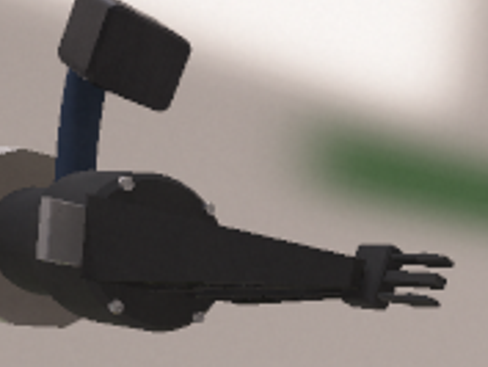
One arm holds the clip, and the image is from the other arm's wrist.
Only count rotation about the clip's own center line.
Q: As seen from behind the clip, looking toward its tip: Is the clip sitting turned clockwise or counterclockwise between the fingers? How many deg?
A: 16° counterclockwise
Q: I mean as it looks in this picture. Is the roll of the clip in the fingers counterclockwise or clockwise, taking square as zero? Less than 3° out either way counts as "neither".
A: Clockwise
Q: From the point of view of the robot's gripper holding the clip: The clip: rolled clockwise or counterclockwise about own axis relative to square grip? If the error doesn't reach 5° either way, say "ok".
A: Counterclockwise
